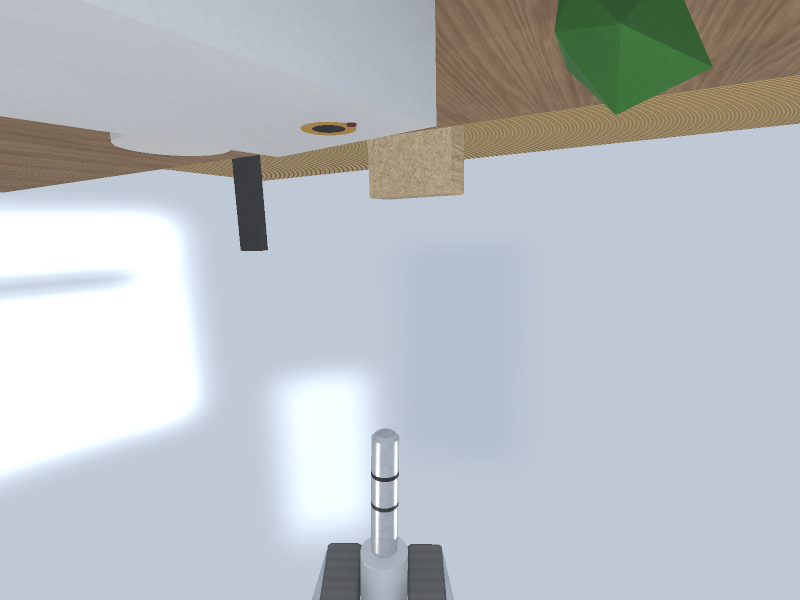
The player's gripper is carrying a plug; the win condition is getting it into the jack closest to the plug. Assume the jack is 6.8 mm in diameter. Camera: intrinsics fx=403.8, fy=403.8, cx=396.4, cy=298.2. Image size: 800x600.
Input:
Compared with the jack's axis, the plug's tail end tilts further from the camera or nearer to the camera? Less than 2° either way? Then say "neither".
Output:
neither
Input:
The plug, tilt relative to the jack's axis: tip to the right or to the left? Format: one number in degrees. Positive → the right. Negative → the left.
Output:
2
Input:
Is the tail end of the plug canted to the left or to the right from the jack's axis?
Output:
left
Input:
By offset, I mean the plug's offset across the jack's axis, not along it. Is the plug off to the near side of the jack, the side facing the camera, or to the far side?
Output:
near
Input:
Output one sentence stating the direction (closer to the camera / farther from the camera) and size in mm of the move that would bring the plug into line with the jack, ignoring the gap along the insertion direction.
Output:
Move it 3.5 mm farther from the camera.
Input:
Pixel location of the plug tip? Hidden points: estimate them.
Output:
[385, 433]
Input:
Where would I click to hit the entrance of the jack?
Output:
[328, 128]
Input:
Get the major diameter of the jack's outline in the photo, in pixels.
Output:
34
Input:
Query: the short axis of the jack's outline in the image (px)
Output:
8
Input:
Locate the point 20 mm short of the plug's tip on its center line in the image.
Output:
[384, 512]
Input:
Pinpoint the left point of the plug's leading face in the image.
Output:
[375, 433]
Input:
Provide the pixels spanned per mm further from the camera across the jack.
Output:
1.2
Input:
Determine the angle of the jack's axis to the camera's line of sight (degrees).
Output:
77
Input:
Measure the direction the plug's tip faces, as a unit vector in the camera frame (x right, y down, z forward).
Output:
[0.01, -0.99, -0.16]
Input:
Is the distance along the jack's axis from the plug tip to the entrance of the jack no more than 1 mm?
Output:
no
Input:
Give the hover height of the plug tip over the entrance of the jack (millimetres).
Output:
65.9
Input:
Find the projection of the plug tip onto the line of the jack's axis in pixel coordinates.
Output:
[345, 428]
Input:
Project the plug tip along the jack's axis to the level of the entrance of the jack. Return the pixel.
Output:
[373, 124]
